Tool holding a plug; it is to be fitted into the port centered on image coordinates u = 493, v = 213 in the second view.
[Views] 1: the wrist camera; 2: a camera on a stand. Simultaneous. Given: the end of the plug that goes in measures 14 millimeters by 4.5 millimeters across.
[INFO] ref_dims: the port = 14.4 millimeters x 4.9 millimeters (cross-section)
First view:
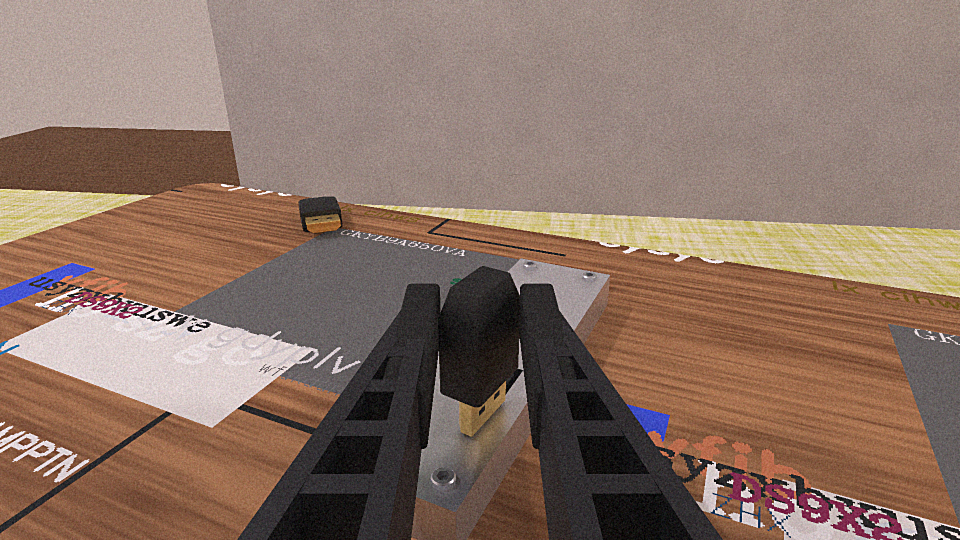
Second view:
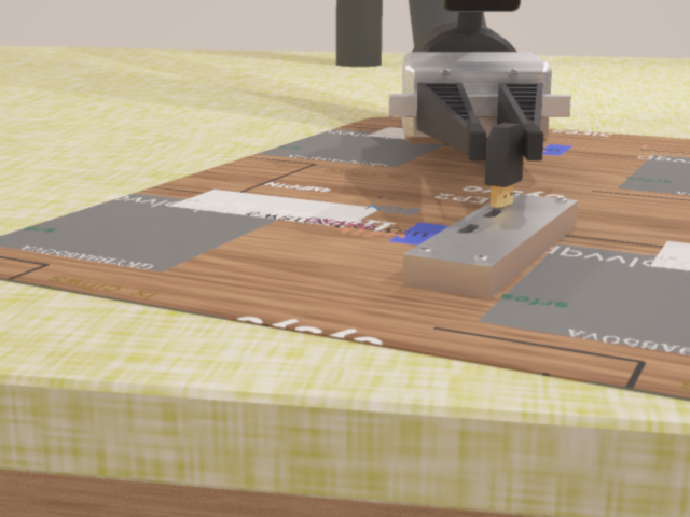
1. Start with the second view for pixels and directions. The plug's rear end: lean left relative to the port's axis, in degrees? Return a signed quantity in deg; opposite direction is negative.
1
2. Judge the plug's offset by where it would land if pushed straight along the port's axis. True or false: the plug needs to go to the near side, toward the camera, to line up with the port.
True
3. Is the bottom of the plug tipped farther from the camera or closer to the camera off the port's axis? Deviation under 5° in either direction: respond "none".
none
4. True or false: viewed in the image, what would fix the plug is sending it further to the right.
False
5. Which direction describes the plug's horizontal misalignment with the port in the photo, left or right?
Right
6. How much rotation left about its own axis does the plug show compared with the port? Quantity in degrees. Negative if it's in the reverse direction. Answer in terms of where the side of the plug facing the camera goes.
6
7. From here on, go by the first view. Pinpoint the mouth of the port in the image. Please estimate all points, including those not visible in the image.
[502, 383]
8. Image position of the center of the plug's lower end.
[480, 415]
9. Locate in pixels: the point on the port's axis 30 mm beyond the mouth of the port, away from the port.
[504, 267]
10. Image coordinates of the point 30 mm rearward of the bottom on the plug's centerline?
[480, 291]
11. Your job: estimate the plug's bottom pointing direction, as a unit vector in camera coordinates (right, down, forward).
[0.00, 0.90, 0.43]
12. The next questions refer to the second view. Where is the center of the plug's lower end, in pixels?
[502, 204]
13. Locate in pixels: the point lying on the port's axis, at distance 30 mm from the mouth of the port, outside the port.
[496, 138]
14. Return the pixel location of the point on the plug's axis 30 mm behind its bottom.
[505, 131]
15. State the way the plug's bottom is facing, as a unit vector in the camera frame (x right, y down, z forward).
[0.00, 0.96, 0.27]
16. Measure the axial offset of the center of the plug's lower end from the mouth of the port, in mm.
0.7 mm
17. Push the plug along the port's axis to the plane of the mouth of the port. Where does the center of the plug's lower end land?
[502, 206]
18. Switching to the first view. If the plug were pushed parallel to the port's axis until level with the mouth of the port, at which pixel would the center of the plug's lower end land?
[480, 417]
